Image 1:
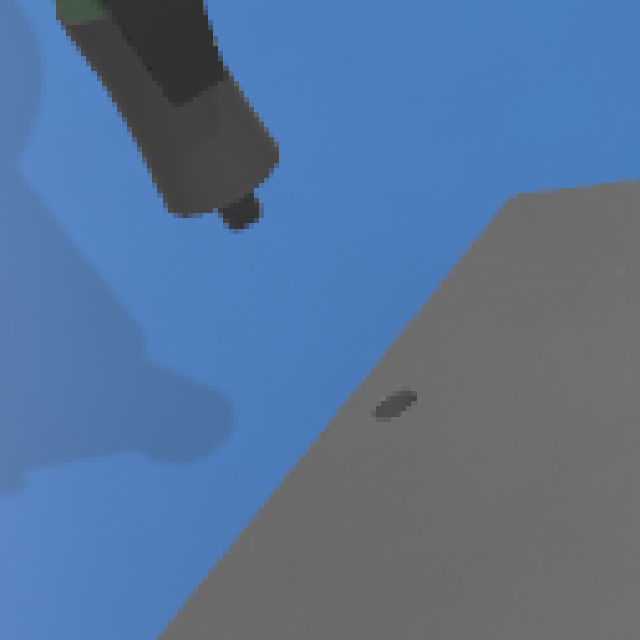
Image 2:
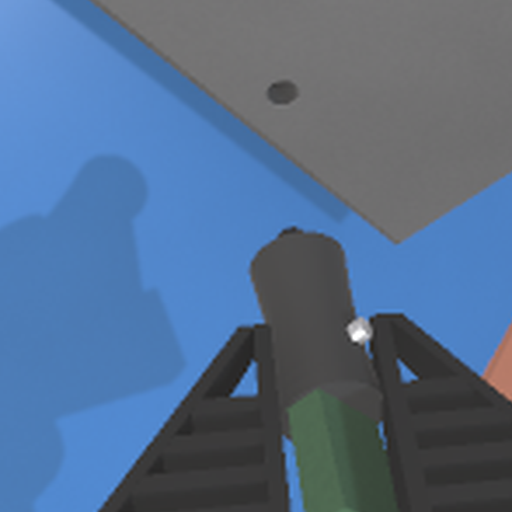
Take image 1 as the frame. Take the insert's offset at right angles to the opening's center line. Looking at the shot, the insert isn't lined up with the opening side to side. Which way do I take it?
Right

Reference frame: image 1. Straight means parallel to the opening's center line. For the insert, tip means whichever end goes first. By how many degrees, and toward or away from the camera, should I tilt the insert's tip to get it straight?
4 degrees, toward the camera.

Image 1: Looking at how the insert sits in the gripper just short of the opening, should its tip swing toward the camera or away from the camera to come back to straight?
Its tip should swing 4° toward the camera.

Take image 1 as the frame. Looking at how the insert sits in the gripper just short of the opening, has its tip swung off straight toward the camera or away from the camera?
Its tip has swung 4° away from the camera.

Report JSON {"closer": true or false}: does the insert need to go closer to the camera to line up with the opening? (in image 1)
{"closer": true}

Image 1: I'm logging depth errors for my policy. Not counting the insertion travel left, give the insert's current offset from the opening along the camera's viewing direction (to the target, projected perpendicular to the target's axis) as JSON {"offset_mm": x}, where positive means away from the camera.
{"offset_mm": 1}
